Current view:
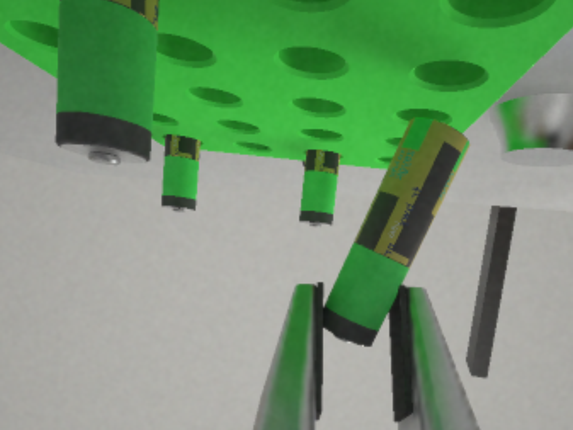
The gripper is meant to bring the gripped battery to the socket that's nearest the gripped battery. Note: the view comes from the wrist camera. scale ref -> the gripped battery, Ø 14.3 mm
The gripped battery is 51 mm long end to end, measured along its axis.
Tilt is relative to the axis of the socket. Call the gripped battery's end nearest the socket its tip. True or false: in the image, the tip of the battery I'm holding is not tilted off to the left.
True

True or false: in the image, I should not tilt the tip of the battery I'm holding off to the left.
False
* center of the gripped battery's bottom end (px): [440, 132]
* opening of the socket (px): [447, 77]
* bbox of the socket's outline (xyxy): [413, 62, 483, 90]
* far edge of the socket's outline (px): [445, 90]
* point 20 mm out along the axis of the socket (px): [433, 172]
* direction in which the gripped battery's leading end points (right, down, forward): [0.41, -0.90, -0.16]
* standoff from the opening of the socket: 11.5 mm
